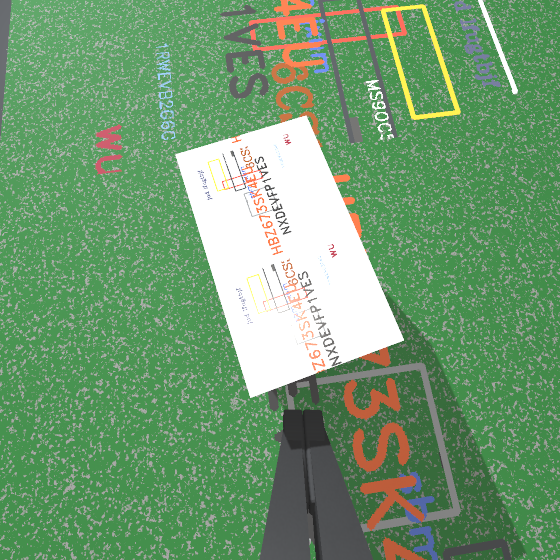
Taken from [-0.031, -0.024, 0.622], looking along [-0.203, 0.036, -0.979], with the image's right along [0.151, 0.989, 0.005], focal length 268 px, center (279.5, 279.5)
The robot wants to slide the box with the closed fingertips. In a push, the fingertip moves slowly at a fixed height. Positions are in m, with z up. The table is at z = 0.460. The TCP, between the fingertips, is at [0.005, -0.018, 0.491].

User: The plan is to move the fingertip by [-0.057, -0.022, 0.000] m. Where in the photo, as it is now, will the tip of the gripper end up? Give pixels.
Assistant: [239, 299]

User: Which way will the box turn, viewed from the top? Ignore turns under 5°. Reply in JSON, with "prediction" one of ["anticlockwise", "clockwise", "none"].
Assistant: {"prediction": "clockwise"}
